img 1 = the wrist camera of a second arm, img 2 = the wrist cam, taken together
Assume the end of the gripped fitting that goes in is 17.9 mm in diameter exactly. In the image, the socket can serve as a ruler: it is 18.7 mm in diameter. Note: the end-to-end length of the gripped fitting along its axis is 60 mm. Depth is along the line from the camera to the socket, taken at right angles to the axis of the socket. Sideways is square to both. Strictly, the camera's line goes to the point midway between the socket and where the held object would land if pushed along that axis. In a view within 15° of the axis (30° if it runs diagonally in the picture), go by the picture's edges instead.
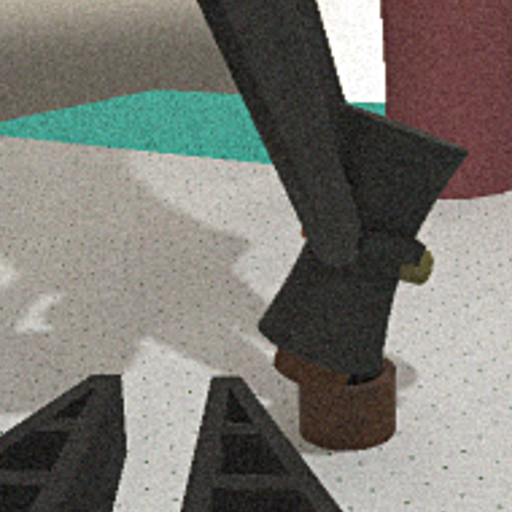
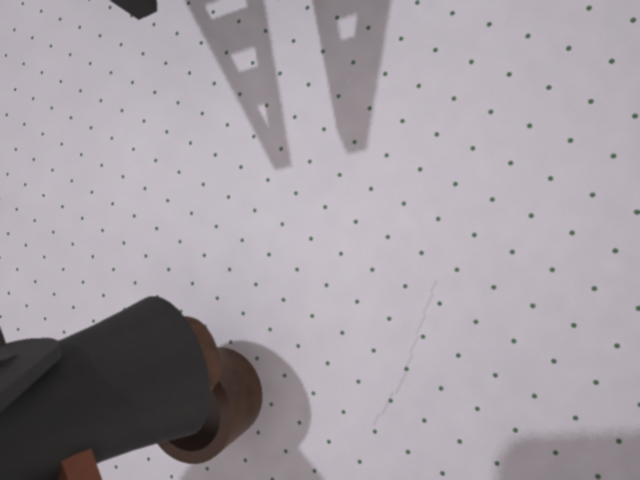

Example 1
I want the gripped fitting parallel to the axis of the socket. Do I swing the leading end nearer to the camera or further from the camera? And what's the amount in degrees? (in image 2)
further, 23°
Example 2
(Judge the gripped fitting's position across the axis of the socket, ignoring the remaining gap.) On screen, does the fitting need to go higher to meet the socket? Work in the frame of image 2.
No
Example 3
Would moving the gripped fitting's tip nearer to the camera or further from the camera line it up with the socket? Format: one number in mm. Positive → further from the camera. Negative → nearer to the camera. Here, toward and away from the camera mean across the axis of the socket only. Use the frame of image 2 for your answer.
13
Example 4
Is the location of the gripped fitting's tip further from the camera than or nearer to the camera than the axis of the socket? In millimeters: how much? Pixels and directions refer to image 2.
nearer, 13 mm
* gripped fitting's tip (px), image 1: [308, 375]
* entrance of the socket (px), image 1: [346, 369]
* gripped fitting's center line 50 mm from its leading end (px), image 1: [386, 170]
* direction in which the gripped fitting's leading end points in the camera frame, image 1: [-0.33, 0.89, 0.32]
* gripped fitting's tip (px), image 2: [196, 353]
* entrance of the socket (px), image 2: [186, 412]
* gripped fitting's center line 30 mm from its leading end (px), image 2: [51, 411]
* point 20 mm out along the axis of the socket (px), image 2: [126, 448]
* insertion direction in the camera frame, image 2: [0.31, 0.00, 0.95]
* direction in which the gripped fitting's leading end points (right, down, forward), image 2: [0.63, -0.15, 0.76]
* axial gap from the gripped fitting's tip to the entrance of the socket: 6 mm
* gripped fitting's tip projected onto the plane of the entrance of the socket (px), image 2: [210, 347]
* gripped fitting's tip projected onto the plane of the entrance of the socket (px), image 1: [309, 397]
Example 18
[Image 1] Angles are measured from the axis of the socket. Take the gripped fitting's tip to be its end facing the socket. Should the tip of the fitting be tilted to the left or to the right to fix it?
The tip should be tilted to the right.
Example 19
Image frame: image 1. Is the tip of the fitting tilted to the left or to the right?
The tip is tilted to the left.
